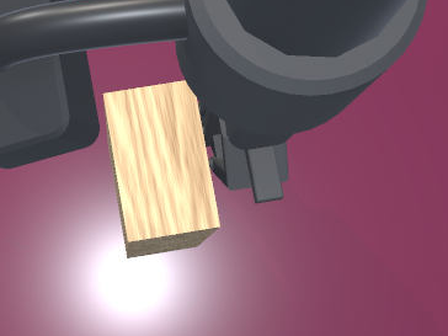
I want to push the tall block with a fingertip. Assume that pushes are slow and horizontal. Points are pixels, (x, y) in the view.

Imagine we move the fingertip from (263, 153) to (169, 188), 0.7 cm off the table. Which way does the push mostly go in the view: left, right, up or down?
left

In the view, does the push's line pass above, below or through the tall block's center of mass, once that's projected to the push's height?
Through it

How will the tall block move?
It slides along with almost no turn.
